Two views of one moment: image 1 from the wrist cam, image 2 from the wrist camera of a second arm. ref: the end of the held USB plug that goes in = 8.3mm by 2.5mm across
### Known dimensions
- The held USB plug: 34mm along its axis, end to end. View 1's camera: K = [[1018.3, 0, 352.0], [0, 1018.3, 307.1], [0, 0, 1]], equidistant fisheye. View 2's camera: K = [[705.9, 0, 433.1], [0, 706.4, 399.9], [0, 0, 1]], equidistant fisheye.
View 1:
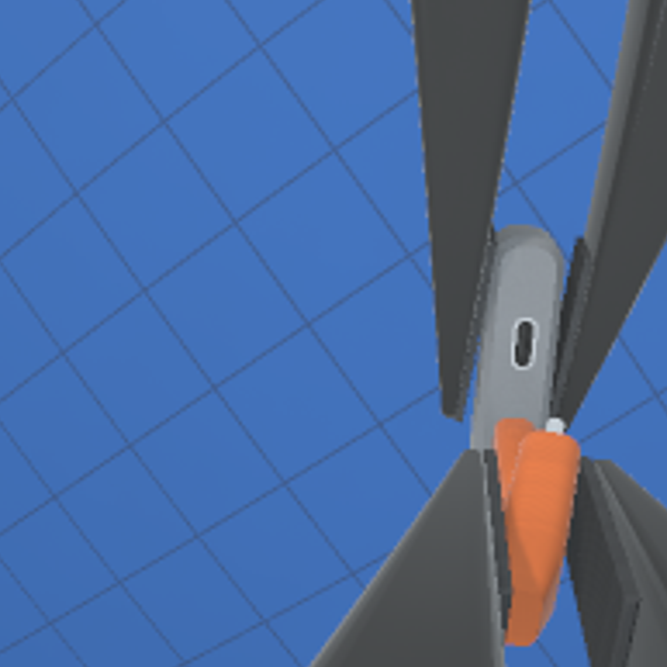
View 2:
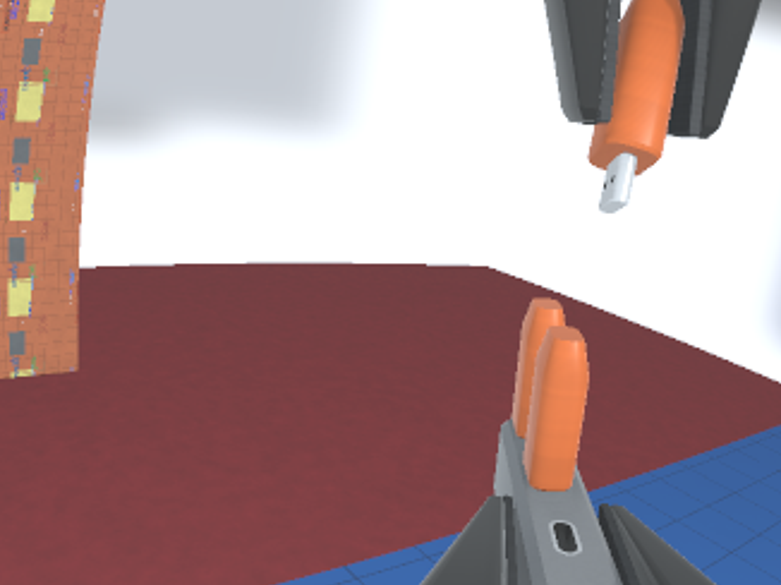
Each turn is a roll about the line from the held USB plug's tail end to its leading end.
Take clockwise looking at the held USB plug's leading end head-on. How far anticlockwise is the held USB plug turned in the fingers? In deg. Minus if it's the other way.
-2

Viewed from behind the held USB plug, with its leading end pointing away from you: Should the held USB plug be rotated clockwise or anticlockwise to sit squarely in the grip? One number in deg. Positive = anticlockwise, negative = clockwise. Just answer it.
-2

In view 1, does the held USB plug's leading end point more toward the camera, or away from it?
Away

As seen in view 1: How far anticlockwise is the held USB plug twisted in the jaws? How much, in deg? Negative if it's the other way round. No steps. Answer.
2
